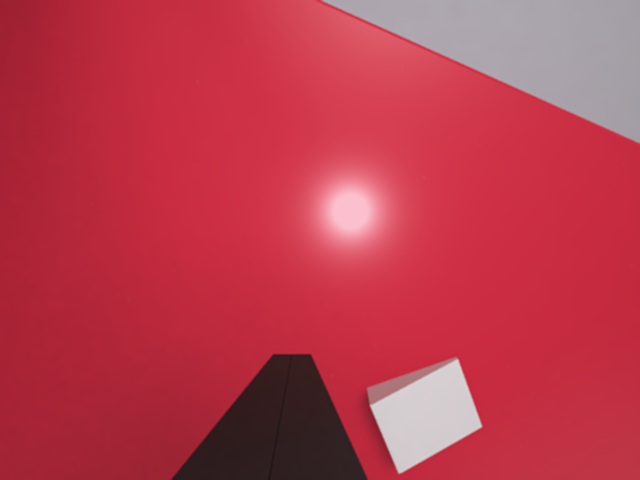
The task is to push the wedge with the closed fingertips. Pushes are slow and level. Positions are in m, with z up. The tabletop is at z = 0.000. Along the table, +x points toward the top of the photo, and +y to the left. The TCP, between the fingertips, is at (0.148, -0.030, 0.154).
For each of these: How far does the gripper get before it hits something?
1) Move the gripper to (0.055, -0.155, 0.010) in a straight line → All the way
